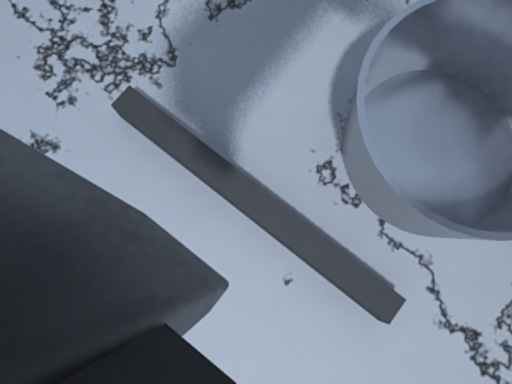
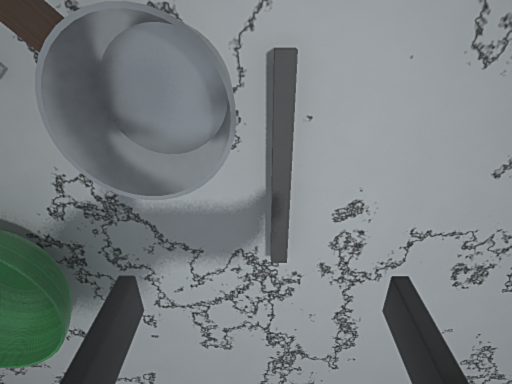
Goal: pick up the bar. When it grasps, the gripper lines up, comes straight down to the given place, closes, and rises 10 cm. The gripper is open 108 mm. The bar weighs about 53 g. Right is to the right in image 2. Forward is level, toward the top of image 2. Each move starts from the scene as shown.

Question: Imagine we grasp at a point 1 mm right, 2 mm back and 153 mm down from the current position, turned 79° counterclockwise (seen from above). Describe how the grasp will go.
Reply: A finger hits the bar on the way in.

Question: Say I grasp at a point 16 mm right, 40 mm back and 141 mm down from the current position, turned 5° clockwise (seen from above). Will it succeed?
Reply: No

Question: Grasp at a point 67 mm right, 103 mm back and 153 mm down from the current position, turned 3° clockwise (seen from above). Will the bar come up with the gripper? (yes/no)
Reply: no

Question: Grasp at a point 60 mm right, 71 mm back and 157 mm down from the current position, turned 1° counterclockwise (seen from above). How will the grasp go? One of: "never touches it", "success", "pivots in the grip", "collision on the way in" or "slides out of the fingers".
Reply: success

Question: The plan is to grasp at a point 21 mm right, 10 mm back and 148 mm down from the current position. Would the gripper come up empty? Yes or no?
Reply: No

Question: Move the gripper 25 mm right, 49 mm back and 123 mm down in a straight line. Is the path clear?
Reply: Yes.

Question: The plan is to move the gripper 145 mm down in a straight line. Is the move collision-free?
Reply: No

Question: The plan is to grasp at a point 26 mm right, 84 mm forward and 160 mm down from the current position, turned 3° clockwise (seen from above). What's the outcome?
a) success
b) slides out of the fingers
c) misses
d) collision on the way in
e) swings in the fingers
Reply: d

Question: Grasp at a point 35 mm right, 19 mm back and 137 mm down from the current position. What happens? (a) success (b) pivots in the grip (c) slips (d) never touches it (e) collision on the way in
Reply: d
